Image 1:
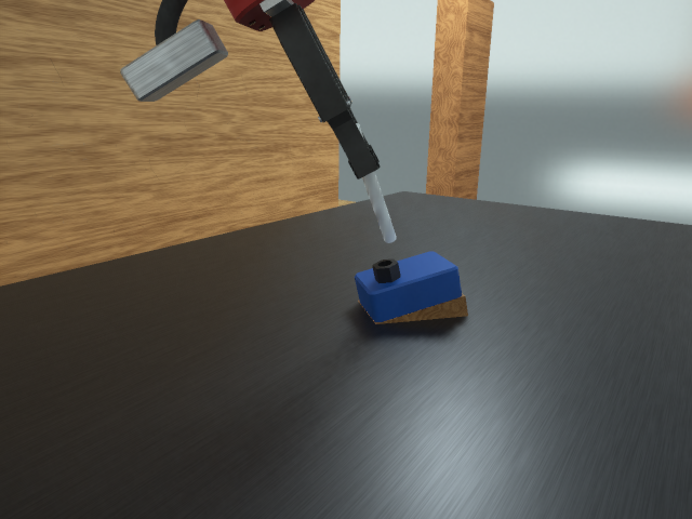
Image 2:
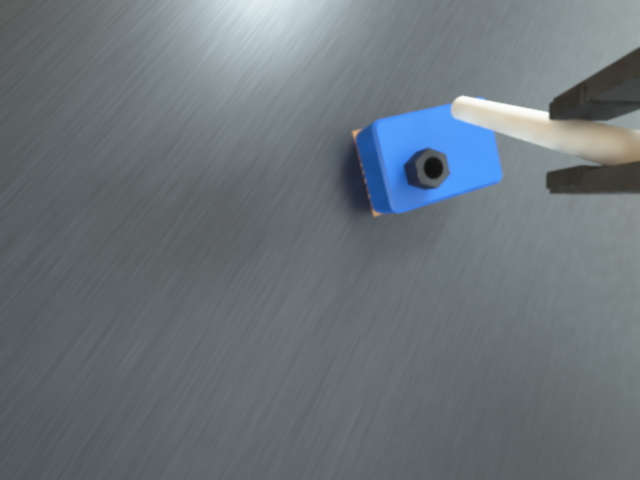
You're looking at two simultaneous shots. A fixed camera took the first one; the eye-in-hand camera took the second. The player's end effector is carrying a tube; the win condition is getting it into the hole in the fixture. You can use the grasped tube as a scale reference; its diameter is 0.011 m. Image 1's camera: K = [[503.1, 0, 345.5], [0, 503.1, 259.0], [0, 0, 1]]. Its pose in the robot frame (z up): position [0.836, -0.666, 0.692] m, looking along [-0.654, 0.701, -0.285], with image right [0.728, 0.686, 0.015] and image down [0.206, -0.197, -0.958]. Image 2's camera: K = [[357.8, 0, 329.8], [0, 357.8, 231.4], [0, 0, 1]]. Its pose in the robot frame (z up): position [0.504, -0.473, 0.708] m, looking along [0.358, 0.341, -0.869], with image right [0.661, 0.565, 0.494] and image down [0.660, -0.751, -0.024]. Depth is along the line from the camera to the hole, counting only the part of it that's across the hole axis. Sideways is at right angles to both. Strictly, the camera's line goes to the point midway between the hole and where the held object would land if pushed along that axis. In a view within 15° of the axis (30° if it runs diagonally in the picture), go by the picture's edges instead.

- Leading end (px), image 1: (390, 238)
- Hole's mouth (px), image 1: (385, 263)
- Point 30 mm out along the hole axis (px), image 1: (378, 229)
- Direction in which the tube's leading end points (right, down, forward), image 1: [0.30, 0.69, 0.66]
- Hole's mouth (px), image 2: (433, 168)
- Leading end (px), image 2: (460, 108)
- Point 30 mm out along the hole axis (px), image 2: (470, 159)
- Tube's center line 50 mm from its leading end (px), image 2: (523, 124)
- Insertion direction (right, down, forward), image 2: [-0.29, -0.04, 0.96]
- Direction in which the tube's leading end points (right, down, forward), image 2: [-0.16, -0.43, 0.89]
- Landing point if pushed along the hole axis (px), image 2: (448, 113)
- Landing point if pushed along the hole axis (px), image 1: (392, 250)
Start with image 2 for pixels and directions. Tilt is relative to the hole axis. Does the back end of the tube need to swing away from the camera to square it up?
Yes
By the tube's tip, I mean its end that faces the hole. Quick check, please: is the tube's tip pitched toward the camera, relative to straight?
No
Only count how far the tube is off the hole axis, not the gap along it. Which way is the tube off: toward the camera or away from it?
Away from the camera, 17.9 mm.
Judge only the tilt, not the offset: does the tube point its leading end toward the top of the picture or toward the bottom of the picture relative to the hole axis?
Up
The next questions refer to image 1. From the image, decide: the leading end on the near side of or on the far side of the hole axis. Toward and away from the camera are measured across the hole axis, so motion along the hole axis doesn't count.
Far side
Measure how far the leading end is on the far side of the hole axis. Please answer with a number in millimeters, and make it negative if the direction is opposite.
29.3
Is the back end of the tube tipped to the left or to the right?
left
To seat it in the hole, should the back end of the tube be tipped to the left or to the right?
right
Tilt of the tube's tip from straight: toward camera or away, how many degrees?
Away, 23°
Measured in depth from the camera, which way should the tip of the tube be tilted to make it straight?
Toward the camera
